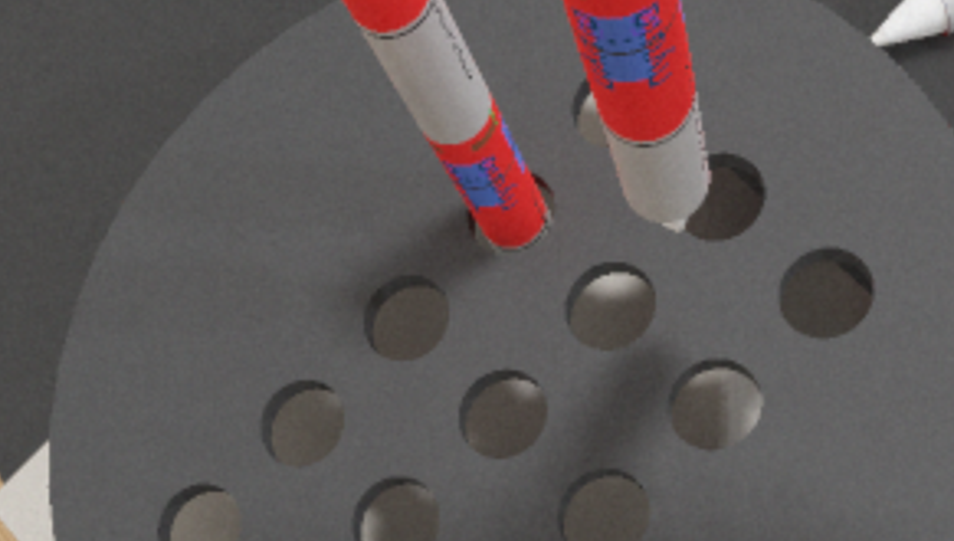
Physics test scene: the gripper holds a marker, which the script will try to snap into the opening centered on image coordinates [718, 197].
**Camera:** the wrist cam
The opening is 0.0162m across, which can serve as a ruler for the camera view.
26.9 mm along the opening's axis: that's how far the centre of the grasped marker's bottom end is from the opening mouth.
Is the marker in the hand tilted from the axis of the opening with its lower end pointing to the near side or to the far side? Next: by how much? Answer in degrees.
Far side, 7.6°
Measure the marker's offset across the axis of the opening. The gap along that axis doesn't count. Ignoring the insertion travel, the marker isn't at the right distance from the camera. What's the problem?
It's too close to the camera.
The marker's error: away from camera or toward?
Toward the camera.
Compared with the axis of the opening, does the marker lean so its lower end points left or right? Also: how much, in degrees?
Left, 2.3°
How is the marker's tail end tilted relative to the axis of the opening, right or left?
Right
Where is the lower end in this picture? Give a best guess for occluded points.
[677, 228]
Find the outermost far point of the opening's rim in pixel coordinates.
[706, 155]
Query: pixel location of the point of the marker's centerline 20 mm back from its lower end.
[661, 161]
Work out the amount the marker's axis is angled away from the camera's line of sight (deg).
24.7°
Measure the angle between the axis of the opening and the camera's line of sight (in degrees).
33.0°
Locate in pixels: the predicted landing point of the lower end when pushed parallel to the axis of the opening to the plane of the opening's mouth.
[706, 315]
